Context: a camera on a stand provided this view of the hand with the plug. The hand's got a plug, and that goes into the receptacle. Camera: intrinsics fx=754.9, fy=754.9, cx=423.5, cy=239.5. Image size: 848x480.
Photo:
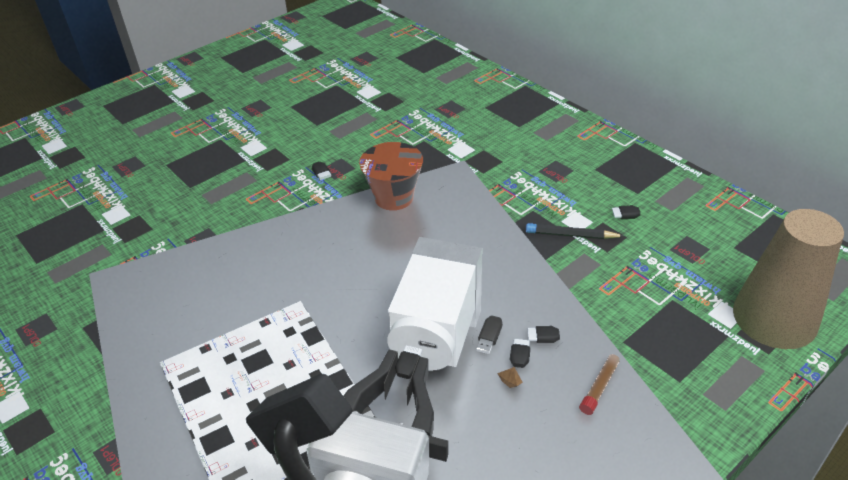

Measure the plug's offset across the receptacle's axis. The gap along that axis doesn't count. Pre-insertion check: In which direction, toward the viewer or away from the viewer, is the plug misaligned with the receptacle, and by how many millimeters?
Away from the viewer, 2.4 mm
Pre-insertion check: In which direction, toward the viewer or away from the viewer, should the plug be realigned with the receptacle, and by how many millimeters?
Toward the viewer, 2.4 mm
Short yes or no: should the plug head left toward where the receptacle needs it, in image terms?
No
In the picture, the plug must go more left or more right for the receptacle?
More right
